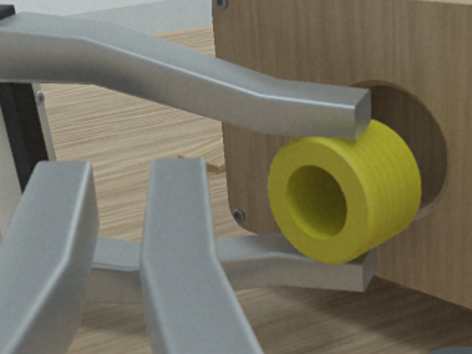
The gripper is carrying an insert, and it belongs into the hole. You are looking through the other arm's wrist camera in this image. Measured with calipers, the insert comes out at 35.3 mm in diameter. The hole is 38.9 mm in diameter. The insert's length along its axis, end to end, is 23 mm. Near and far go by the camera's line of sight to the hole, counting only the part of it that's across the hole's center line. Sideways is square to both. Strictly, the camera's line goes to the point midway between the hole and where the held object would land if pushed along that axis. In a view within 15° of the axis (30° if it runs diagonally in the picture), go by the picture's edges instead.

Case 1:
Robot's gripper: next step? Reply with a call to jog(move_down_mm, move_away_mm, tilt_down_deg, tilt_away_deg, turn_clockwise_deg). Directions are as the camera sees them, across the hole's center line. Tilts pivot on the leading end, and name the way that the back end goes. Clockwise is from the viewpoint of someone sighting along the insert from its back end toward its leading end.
jog(-4.1, -3.1, 3, 3, 0)
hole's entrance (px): (383, 152)
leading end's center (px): (366, 178)
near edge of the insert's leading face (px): (412, 154)
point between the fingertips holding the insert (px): (366, 193)
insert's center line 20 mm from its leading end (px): (323, 198)
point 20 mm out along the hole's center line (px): (341, 175)
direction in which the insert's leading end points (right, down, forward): [0.68, -0.27, 0.68]
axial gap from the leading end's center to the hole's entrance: 8 mm
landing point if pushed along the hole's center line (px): (383, 169)
